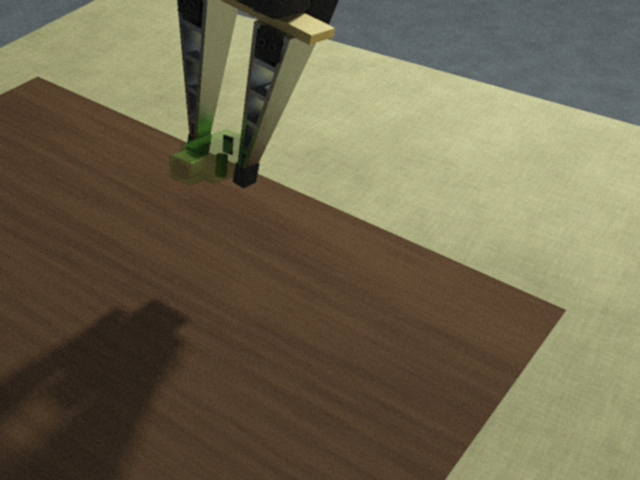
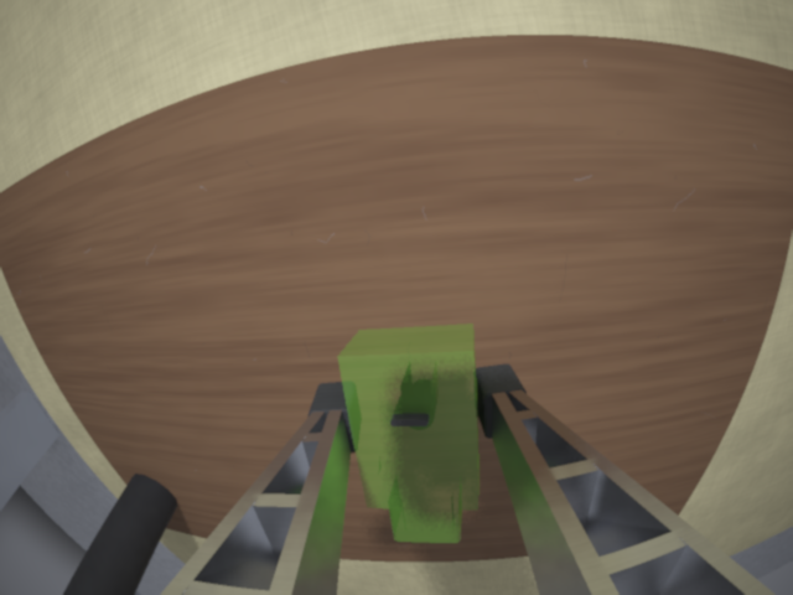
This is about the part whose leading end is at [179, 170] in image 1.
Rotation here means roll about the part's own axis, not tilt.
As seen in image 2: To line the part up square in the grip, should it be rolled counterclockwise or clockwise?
Counterclockwise
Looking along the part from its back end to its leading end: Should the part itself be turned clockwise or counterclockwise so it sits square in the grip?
Counterclockwise
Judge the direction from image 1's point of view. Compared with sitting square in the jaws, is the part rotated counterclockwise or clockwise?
Counterclockwise
